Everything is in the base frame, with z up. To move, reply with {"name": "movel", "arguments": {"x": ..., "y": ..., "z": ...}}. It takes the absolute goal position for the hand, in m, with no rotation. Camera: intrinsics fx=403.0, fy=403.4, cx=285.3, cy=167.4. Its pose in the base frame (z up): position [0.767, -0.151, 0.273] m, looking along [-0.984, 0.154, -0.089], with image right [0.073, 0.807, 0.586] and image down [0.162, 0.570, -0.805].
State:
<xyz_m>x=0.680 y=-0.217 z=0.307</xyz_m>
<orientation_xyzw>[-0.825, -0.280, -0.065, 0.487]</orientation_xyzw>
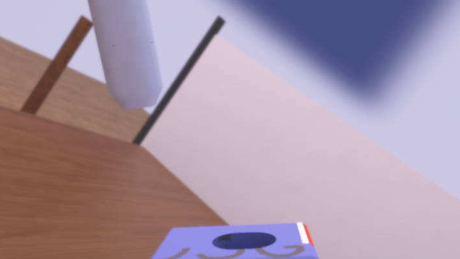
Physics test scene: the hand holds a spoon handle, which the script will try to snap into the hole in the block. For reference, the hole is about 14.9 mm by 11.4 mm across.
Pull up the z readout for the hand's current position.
0.307
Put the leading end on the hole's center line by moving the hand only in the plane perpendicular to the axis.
{"name": "movel", "arguments": {"x": 0.688, "y": -0.198, "z": 0.321}}
